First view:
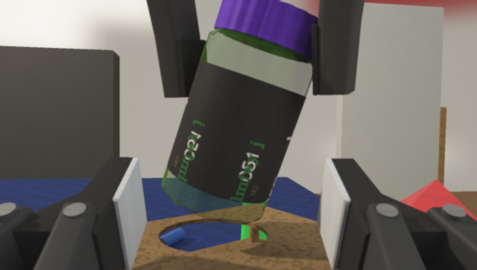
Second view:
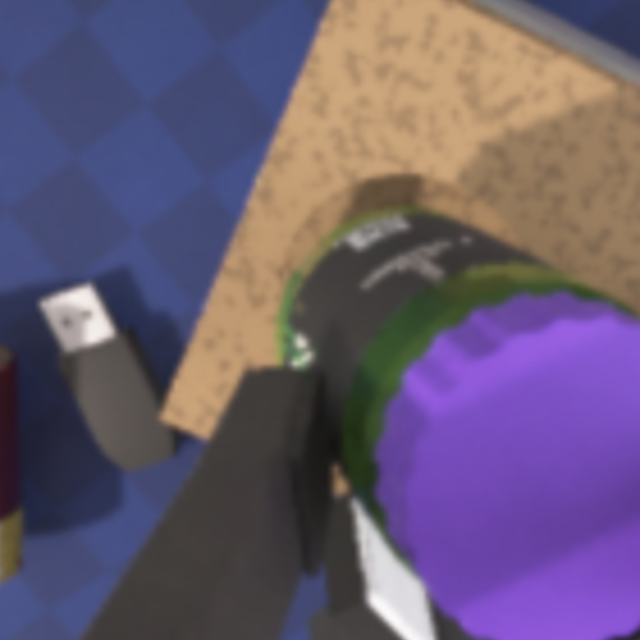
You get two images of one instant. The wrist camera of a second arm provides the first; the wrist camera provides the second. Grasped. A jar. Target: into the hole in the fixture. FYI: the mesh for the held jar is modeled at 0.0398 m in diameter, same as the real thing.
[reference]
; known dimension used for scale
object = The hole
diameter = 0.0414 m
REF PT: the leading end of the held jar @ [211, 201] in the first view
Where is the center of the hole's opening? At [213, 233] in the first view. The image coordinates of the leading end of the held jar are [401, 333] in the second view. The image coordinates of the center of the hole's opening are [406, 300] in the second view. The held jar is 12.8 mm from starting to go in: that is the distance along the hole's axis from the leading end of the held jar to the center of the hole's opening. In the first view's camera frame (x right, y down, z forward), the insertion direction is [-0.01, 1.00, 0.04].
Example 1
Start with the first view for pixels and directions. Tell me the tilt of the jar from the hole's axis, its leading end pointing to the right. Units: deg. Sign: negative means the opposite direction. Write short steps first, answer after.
Leading end at [211, 201]
50 mm back along its center line: [255, 73]
If it were straight, that would be at [213, 67]
The difference has a component of 41.2 px to the right
At about 2.74 px/mm, that's 41.2 / 2.74 = 15.0 mm
Its rear end leans asin(15.0 / 50) = 17° that way, so its leading end points to the left
Answer: -17
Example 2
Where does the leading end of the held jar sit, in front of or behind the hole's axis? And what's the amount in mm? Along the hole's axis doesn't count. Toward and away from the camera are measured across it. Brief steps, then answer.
The first view: leading end at [211, 201], hole at [213, 233]
The second view: leading end at [401, 333], hole at [406, 300]
Let g be the gap along the axis, d the offset away from the first view's camera, and s the offset to the right in the first view
s ≈ -0.9 mm
In the first view it looks 11.7 mm out along the axis: 0.95 g + 0.31 d = 11.7
In the second view it looks 5.1 mm out along the axis: 0.27 g - 0.67 d - 0.69 s = 5.1
Solving: g = 12.8 mm, d = -1.5 mm
Answer: 1.5 mm in front
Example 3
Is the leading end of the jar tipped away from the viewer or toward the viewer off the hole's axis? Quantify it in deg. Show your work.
If it were straight, the jar would be seen about 77° from end-on
It's seen about 70° from end-on
Its rear end leans 77 - 70 = 7° toward the viewer, so its leading end points away from the viewer
Answer: 7° away
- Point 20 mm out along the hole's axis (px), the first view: [214, 181]
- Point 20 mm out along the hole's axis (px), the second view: [397, 336]
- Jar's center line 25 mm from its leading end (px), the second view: [447, 376]
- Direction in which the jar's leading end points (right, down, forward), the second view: [-0.33, -0.32, 0.89]
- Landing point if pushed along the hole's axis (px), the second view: [406, 311]
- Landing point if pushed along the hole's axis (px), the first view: [211, 234]
